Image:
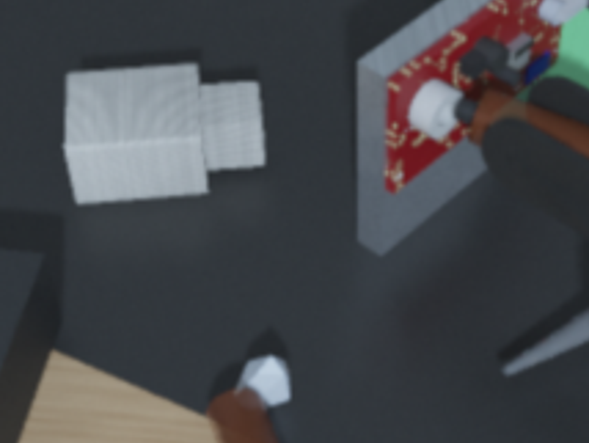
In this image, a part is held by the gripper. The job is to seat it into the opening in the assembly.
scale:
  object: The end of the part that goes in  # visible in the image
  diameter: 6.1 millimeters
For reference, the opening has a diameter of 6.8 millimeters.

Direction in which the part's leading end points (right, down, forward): [-0.91, -0.37, 0.19]
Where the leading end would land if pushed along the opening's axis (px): (451, 104)
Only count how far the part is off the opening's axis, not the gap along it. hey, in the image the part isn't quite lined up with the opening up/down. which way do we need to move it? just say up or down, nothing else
down
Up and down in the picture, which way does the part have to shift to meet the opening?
Down
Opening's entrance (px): (446, 115)
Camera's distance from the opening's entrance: 35.7 cm
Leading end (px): (457, 107)
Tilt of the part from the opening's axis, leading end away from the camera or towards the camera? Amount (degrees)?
Towards, 17 deg
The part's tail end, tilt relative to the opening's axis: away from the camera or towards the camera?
Away
